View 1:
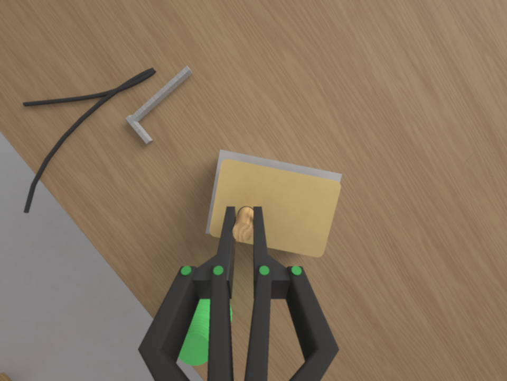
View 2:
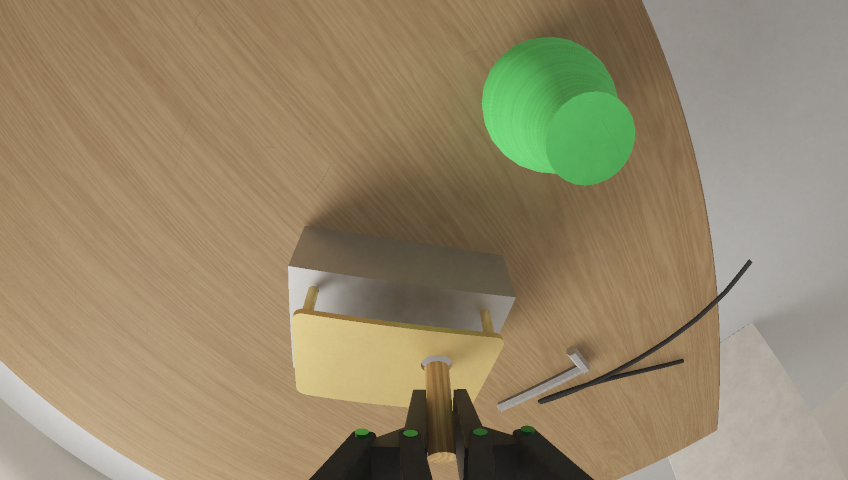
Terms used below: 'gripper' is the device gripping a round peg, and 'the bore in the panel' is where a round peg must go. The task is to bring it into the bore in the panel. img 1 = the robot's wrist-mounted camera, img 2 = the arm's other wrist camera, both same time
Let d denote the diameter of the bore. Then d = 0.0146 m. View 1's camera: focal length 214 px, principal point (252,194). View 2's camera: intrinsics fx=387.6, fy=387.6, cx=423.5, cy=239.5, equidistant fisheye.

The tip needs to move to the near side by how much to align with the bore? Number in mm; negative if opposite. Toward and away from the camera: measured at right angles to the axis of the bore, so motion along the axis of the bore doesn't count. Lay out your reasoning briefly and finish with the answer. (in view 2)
View 2: tip at (436,368), bore at (436,364)
View 1: tip at (246,214), bore at (246,215)
Let g be the gap along the axis, d the offset away from view 2's camera, and s the offset to the right in view 2
s ≈ -0.2 mm
In view 2 it looks 1.7 mm out along the axis: 0.79 g + 0.61 d = 1.7
In view 1 it looks -0.9 mm out along the axis: 0.24 g - 0.93 d + 0.27 s = -0.9
Solving: g = 1.2 mm, d = 1.2 mm
Answer: 1.2
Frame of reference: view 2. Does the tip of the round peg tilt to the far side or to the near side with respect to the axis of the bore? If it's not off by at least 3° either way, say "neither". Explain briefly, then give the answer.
Tip at (436,368)
30 mm back along its center line: (440,425)
If it were straight, that would be at (440,425)
The difference has a component of 0.1 px to the far side
At about 1.12 px/mm, that's 0.1 / 1.12 = 0.1 mm
Its tail end leans asin(0.1 / 30) = 0° that way
Answer: neither
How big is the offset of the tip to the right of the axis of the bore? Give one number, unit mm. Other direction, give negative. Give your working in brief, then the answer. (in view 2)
Tip at (436,368), bore at (436,364)
Gap along the axis ≈ 1.3 mm
Pushed straight in, it lands at (436,366)
Its miss has a component of 0.5 px left
Scale that way ≈ 2.18 px/mm
Offset = 0.5 / 2.18 = 0.2 mm
Answer: -0.2
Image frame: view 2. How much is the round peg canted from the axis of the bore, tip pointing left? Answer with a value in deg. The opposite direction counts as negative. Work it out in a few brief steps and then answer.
Tip at (436,368)
30 mm back along its center line: (440,425)
If it were straight, that would be at (440,425)
The difference has a component of 0.0 px left
At about 2.45 px/mm, that's 0.0 / 2.45 = 0.0 mm
Its tail end leans asin(0.0 / 30) = 0° that way
Answer: 0
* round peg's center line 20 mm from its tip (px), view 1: (245,220)
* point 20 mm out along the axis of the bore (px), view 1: (245,222)
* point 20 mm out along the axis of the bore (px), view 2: (439,401)
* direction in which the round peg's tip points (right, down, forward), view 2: [-0.03, -0.56, 0.83]
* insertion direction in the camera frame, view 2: [-0.03, -0.56, 0.83]
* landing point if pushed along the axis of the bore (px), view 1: (246,213)
